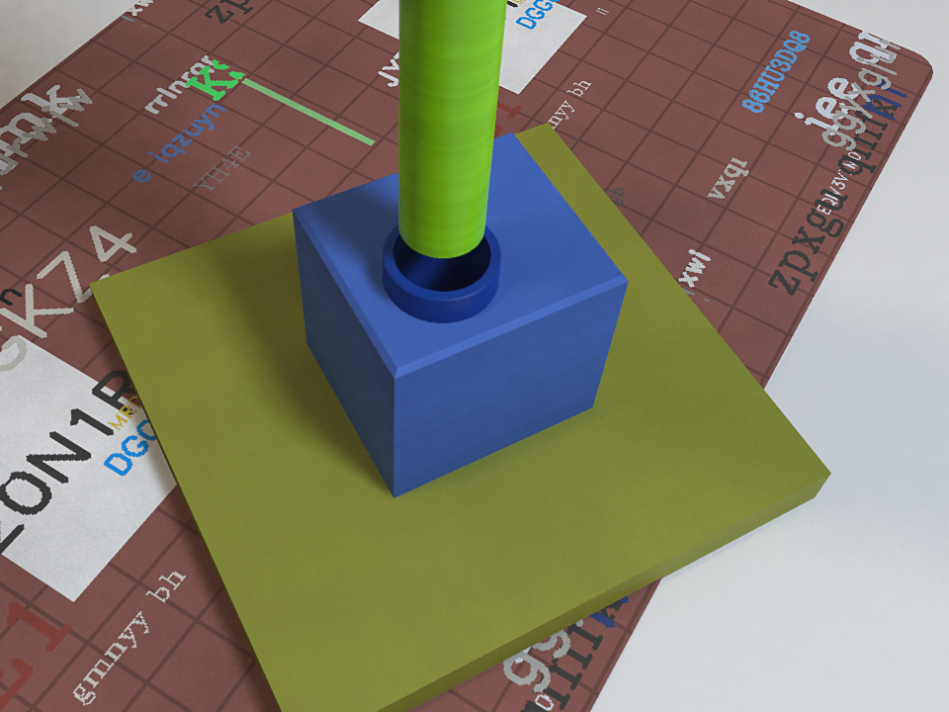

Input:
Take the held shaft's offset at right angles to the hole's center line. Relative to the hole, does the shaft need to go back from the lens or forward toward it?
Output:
Forward toward the lens, 0.7 mm.
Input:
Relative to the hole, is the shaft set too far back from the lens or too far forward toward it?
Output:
Too far back from the lens, 0.7 mm.
